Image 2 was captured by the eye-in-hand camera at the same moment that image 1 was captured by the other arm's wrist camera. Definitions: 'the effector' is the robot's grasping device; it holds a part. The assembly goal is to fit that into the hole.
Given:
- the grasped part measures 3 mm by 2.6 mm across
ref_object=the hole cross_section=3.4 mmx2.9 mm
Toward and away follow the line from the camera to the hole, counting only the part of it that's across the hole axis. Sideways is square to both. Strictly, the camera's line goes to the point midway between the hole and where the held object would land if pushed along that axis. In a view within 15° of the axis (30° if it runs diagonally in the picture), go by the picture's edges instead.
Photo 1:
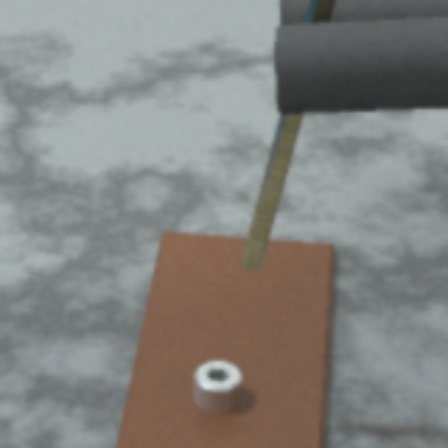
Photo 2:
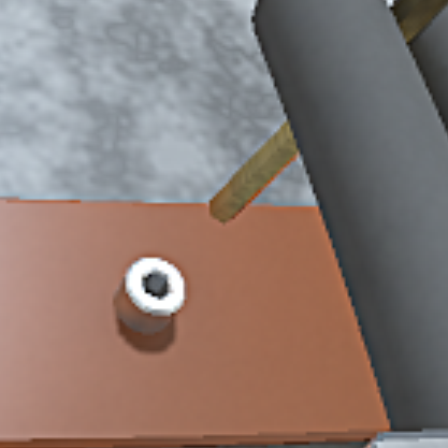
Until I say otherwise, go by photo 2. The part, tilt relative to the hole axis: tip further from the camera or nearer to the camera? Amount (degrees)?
7.0° further
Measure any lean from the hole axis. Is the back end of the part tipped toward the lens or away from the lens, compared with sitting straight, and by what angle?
Toward the lens, 7.0°
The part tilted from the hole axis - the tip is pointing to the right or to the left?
left
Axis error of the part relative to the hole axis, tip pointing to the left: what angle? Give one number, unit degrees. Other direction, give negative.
6.6
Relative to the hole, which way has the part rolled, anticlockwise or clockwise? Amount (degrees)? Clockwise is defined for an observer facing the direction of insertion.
Unclear from this view: somewhere between 22.0° clockwise and 11.0° anticlockwise. A closer look or another angle would help.
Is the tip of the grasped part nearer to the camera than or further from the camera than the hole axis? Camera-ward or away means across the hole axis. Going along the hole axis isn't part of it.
nearer
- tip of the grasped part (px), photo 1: x=250, y=266
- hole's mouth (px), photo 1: x=218, y=374
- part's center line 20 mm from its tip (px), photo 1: x=284, y=140
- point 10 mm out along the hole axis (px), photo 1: x=221, y=320
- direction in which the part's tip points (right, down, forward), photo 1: [-0.16, 0.72, 0.67]
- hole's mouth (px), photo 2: x=157, y=284
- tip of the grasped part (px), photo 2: x=221, y=209
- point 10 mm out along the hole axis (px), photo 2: x=189, y=235
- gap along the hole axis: 20.7 mm
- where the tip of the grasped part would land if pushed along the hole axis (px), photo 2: x=149, y=314
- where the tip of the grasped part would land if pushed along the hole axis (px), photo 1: x=242, y=382
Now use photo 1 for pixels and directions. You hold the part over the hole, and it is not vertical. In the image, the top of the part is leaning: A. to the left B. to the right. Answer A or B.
B
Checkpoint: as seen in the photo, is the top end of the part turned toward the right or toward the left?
right
